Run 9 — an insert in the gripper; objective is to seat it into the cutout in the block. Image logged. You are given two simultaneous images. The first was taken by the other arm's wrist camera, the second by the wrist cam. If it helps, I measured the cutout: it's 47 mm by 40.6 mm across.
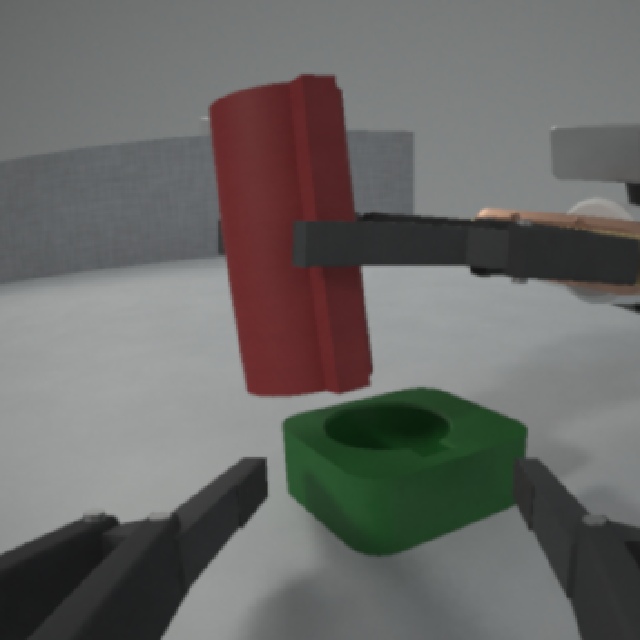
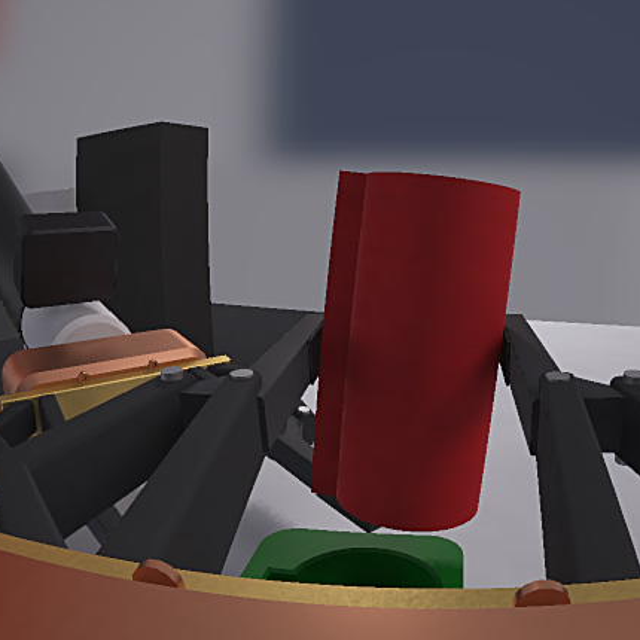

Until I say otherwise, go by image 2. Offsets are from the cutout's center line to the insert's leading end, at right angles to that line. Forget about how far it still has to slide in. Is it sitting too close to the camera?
No
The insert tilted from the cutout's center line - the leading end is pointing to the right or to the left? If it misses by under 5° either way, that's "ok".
left
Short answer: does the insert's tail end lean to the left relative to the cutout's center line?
no
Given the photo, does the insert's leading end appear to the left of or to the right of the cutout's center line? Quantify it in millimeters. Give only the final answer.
13.5 mm right
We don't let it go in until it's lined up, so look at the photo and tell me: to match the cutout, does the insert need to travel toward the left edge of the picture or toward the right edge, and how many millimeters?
Toward the left edge, 13.5 mm
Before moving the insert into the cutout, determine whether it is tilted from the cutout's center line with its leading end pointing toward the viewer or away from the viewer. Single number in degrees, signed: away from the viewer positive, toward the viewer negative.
-2
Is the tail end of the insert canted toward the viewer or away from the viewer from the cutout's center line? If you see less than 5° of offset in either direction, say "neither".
neither
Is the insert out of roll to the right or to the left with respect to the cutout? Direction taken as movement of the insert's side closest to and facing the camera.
right
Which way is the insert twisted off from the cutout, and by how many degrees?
Counterclockwise, 2°
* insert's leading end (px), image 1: [309, 379]
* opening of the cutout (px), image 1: [388, 423]
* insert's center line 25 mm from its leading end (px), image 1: [298, 299]
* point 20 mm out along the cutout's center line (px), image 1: [387, 364]
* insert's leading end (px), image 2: [407, 497]
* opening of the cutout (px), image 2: [361, 588]
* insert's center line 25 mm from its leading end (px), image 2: [416, 415]
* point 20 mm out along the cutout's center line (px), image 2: [357, 525]
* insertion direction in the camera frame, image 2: [0.00, 0.99, 0.12]
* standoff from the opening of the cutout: 16.8 mm
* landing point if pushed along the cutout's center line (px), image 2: [408, 547]
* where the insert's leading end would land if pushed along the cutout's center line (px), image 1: [312, 429]
